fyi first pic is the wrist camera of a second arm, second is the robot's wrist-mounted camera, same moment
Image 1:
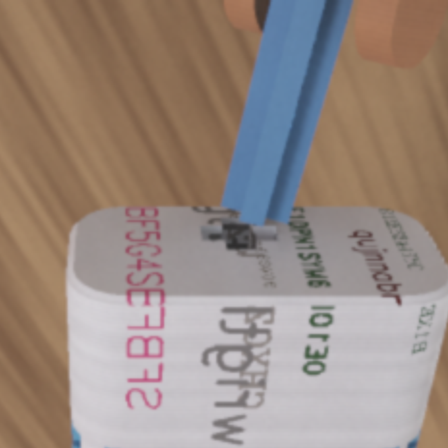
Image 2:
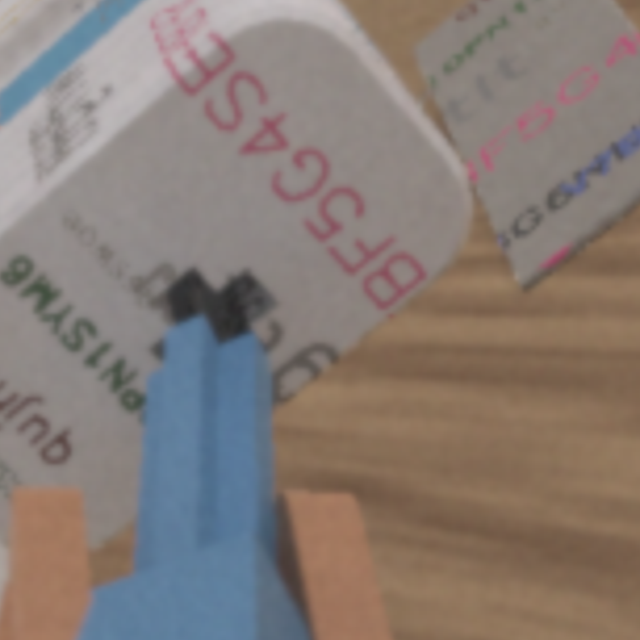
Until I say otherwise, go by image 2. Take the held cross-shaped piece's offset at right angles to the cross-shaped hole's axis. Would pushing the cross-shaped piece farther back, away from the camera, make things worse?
Yes
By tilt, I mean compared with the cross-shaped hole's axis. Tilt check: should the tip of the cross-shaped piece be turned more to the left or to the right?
left
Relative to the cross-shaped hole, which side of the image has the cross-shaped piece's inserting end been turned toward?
Right
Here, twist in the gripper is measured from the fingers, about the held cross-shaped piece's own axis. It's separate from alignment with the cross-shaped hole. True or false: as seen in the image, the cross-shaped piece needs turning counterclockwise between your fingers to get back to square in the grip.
False
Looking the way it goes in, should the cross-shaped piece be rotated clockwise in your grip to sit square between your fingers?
Yes
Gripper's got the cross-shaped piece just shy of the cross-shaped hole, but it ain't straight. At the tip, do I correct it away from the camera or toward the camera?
Away
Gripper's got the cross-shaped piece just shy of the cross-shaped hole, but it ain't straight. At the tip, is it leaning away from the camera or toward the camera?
Toward
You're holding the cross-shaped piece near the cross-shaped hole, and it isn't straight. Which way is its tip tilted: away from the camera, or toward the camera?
toward
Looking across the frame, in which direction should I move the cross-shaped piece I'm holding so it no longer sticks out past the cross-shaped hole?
To the right.
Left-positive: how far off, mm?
1.3 mm
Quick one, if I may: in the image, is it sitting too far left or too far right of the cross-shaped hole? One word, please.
left
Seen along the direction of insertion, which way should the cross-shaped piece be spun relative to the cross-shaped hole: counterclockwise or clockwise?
It should be spun counterclockwise.
